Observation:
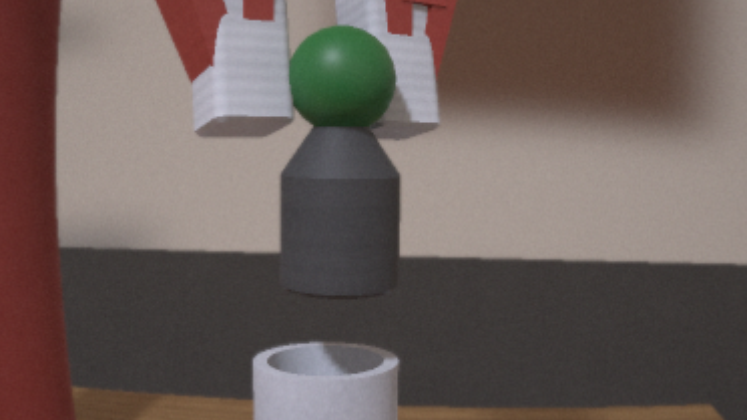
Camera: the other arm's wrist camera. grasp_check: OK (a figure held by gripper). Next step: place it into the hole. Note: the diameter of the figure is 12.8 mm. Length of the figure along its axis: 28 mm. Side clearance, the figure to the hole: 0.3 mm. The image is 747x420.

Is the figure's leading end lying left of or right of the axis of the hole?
right
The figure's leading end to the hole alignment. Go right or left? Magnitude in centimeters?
left, 0.2 cm
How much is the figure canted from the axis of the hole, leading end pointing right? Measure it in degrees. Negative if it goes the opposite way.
-1
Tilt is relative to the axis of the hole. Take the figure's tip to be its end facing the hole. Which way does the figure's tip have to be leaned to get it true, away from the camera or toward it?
Toward
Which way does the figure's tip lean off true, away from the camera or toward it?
Away
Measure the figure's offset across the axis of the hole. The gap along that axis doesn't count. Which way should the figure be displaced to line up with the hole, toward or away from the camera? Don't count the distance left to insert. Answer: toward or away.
away
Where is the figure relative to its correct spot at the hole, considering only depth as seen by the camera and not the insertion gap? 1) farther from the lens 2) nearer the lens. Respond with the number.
2
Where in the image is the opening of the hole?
(325, 359)
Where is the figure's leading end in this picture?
(339, 286)
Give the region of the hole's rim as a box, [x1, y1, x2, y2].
[267, 345, 383, 376]
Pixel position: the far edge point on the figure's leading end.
(338, 275)
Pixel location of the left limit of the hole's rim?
(267, 359)
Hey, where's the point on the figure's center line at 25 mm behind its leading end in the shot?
(341, 52)
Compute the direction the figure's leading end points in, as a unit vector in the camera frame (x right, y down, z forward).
[-0.01, 0.99, 0.17]
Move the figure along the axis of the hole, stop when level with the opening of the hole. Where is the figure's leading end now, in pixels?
(339, 366)
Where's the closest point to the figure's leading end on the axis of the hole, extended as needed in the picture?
(324, 282)
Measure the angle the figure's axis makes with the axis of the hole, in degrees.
4 deg
